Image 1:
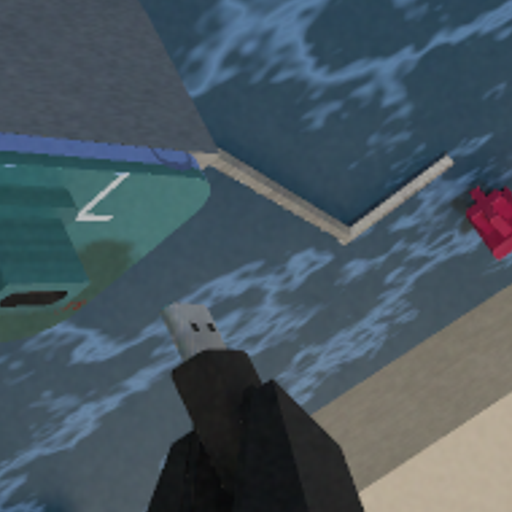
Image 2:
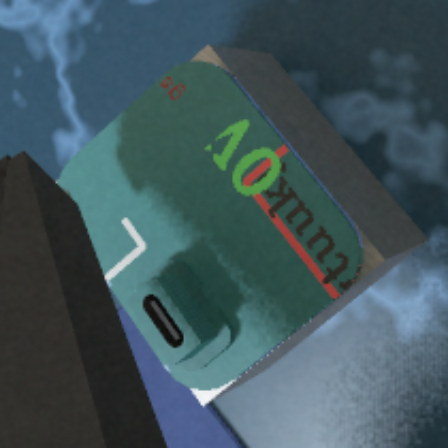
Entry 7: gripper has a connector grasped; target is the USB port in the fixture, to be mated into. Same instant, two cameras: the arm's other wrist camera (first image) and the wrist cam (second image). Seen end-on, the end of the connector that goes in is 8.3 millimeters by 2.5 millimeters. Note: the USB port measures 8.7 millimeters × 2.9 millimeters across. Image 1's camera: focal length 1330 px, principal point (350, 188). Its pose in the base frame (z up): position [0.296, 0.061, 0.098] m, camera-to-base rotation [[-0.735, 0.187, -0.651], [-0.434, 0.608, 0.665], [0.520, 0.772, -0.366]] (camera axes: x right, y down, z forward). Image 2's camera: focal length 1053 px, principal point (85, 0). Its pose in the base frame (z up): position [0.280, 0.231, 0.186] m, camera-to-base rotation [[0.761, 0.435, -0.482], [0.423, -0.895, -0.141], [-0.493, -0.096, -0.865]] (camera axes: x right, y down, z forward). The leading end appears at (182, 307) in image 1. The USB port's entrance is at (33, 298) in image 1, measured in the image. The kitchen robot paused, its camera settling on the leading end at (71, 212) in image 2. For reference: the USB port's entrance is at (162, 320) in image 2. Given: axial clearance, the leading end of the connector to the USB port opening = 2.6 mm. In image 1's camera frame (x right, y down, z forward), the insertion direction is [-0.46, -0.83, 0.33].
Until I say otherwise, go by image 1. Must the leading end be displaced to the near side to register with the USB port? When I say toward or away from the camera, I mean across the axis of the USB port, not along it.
yes
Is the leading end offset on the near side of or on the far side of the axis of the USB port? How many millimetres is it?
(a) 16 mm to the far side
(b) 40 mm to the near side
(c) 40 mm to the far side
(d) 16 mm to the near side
a
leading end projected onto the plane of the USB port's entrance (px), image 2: (79, 212)
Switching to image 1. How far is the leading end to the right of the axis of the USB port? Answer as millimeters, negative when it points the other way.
+14
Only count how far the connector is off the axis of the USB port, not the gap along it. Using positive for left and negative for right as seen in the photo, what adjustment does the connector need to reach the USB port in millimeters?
+14 mm
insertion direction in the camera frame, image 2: [0.43, 0.16, 0.89]
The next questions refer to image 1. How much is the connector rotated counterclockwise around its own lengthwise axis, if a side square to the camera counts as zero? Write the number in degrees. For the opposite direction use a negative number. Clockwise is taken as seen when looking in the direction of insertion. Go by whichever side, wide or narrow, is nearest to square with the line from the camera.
+26
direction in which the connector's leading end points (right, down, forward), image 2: [0.43, 0.17, 0.89]
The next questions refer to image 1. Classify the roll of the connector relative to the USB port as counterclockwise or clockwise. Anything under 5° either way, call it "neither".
clockwise
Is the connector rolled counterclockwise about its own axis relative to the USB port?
no
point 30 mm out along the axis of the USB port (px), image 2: (73, 348)
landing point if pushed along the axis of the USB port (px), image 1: (172, 288)
